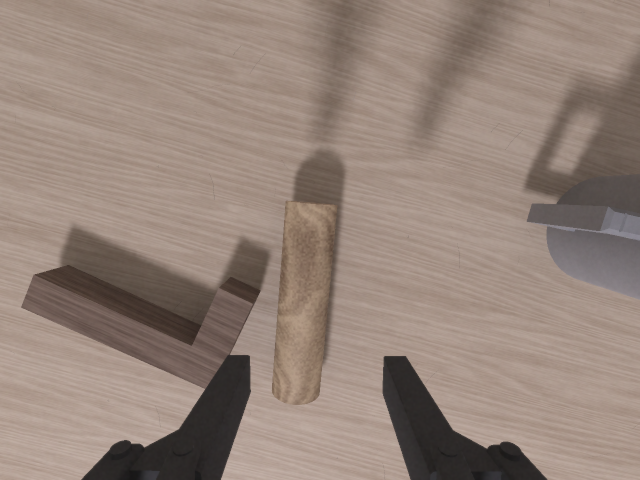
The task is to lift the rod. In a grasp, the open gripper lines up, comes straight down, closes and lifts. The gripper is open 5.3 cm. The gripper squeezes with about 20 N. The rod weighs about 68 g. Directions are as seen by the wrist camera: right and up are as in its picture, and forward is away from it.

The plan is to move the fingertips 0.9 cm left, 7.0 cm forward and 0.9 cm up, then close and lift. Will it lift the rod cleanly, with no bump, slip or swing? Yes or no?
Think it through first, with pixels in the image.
Open fingertips: [259, 313] and [346, 313]
Their height above the table: 3.7 cm
Way in: clear.
Between the pads: nothing. They close 0.3 cm short of it.
Answer: No

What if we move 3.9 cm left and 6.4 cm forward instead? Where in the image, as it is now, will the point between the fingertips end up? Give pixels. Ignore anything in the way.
[251, 331]

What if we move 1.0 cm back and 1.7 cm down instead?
[316, 432]

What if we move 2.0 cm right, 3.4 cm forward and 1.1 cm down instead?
[356, 370]

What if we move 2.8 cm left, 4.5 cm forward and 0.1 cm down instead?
[265, 342]
